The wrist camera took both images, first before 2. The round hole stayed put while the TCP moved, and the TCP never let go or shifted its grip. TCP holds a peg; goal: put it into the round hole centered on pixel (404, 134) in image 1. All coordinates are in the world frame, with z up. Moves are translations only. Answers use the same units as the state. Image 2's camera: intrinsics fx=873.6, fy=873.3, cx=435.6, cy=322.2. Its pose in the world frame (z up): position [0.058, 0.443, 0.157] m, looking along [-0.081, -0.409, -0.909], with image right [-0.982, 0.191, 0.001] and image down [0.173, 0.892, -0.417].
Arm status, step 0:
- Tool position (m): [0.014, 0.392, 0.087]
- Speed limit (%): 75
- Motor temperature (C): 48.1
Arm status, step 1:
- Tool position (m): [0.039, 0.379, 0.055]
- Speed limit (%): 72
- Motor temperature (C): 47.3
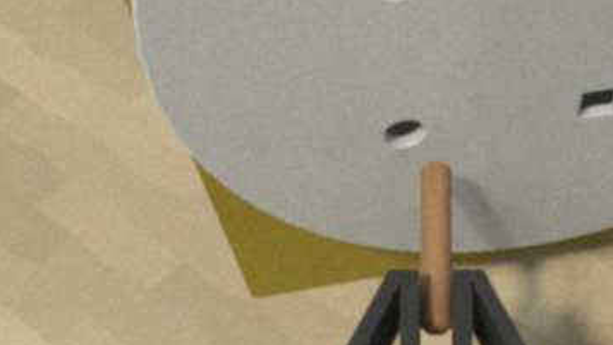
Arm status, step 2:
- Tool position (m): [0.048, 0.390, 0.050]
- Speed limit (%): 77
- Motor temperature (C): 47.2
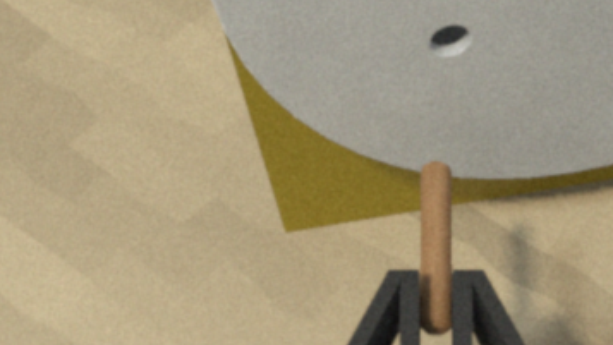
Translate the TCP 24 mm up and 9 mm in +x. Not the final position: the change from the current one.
[0.009, 0.000, 0.024]
